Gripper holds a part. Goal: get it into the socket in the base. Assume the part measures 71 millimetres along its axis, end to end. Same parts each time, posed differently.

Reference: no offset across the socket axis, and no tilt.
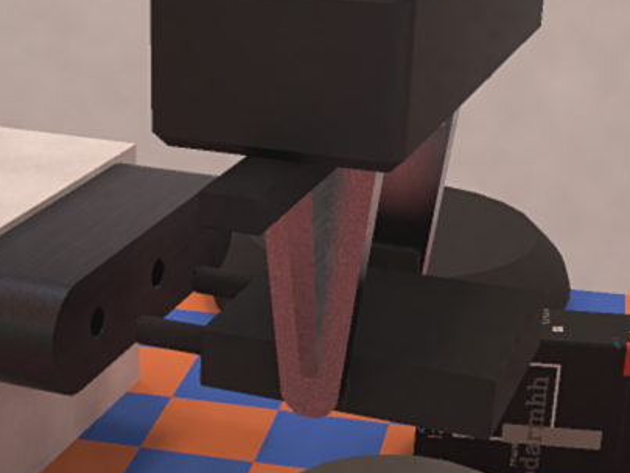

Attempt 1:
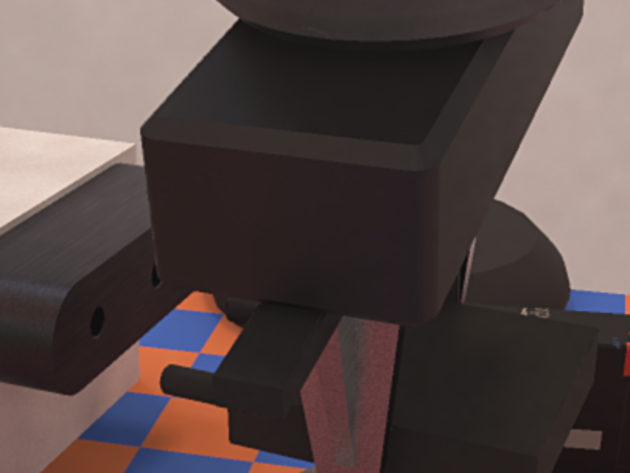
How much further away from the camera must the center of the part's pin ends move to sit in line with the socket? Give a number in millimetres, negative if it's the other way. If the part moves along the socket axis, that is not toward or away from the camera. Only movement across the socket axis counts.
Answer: 10.5
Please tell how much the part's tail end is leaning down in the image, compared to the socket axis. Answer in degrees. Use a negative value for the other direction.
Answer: 1
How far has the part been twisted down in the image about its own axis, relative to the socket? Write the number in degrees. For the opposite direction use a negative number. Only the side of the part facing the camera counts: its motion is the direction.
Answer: 8
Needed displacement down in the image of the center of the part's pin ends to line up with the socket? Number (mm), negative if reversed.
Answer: -6.4
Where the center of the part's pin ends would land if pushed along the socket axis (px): (102, 324)
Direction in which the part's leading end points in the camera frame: [-0.89, -0.19, 0.42]
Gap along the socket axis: 20.7 mm

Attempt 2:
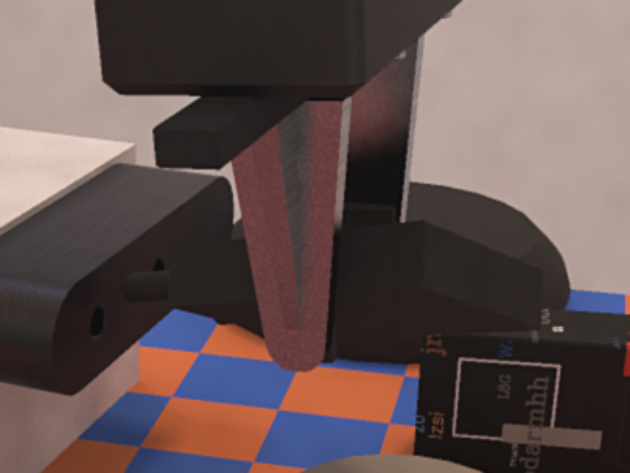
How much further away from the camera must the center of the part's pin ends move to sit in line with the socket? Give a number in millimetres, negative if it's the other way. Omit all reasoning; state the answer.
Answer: -4.2
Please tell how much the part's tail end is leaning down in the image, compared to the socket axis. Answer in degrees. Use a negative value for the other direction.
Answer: -10
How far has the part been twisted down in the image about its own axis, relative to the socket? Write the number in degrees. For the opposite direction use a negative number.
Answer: -30
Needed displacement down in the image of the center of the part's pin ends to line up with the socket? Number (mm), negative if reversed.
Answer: 0.8
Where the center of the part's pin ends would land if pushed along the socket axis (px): (138, 294)
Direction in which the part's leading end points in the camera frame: [-0.76, 0.03, 0.65]
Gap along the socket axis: 8.5 mm

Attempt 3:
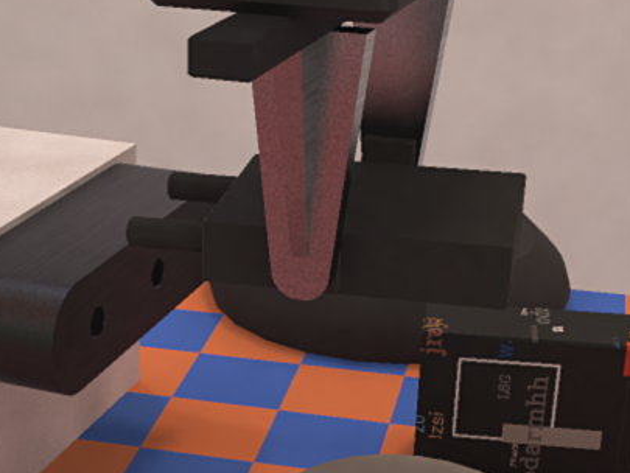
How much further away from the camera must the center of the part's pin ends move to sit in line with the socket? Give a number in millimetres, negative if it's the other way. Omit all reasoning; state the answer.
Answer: 7.9
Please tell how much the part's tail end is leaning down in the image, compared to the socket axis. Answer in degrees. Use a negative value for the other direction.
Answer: -3
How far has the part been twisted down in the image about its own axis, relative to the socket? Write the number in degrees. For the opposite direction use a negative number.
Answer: 0
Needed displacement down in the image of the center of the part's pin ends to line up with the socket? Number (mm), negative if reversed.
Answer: 18.3
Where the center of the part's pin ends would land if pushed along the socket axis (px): (127, 203)
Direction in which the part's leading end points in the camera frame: [-0.96, -0.11, 0.25]
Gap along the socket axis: 5.1 mm

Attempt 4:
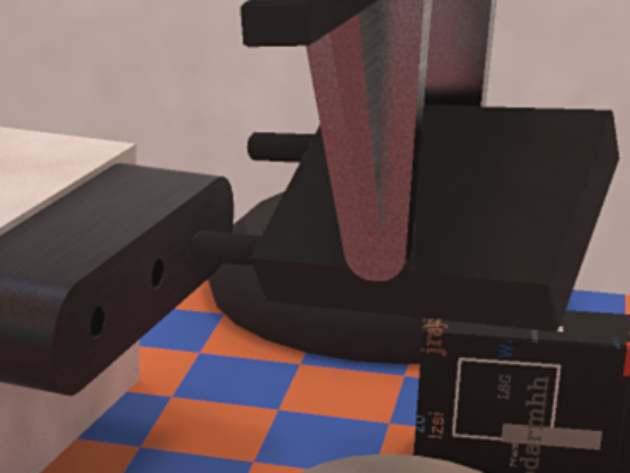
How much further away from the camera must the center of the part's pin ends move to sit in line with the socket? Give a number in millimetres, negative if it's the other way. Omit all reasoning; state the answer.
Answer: 3.5
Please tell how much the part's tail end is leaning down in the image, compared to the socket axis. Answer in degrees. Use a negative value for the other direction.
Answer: -3
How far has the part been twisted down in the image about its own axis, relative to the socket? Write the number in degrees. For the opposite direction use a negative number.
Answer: 27
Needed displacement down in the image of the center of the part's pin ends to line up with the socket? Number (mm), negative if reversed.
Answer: 22.9
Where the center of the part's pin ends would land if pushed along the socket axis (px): (139, 183)
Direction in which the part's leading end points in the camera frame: [-0.86, -0.11, 0.50]
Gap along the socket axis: 18.6 mm

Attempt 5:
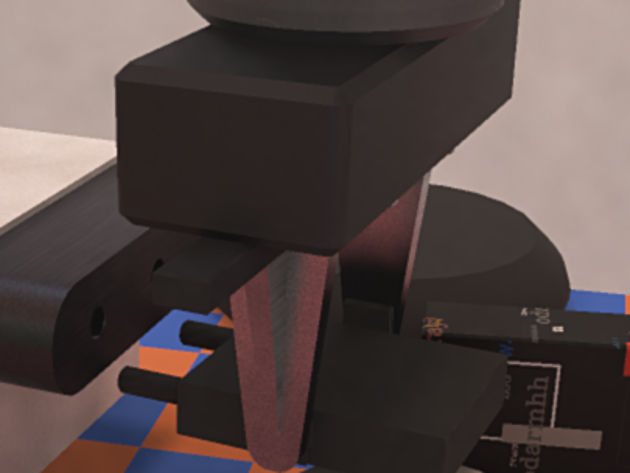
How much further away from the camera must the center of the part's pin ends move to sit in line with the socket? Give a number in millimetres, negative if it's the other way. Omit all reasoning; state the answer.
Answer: -16.1
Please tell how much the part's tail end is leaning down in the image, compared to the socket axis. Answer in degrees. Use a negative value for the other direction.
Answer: 1
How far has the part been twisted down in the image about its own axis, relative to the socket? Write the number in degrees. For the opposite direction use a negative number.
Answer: -1
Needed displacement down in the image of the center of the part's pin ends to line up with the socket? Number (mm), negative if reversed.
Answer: -11.0
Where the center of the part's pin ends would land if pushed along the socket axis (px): (150, 353)
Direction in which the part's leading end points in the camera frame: [-0.89, -0.18, 0.42]
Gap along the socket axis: 0.9 mm

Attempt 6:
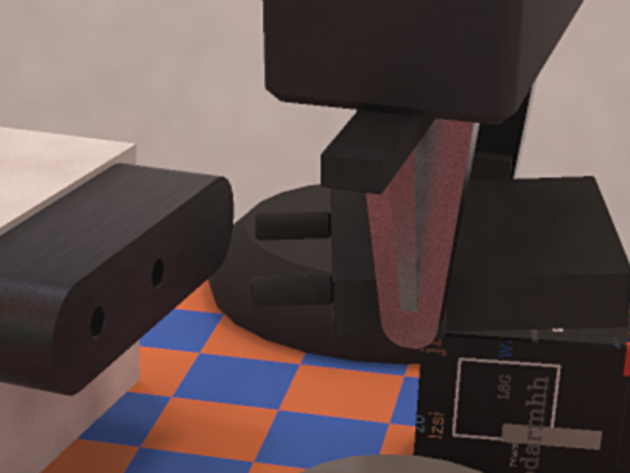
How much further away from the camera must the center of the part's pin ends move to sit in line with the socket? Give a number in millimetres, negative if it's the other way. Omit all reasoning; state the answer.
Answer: -7.6
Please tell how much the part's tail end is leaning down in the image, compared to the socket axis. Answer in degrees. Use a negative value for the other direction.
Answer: -11
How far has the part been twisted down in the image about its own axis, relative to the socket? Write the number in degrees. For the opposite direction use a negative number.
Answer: 7
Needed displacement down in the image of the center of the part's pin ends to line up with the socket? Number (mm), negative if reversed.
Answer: 11.7
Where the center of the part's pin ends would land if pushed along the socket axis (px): (152, 242)
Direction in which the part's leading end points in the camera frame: [-0.99, 0.02, 0.11]
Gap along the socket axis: 22.4 mm

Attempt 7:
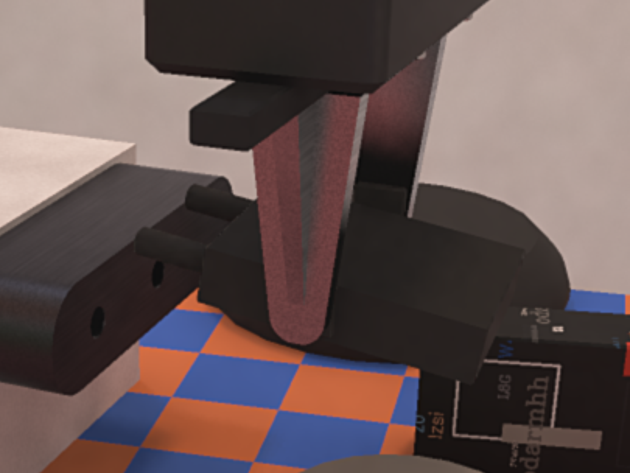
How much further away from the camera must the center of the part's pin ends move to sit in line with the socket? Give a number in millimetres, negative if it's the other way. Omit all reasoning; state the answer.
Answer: -4.8
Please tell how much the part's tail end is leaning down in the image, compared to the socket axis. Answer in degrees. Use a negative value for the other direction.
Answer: 7
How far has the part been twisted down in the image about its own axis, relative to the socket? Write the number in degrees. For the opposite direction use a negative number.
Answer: 0
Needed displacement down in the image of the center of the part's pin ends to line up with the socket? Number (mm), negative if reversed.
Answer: 17.2
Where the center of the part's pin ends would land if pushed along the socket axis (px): (151, 215)
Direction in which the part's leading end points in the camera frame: [-0.92, -0.29, 0.27]
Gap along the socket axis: 2.9 mm
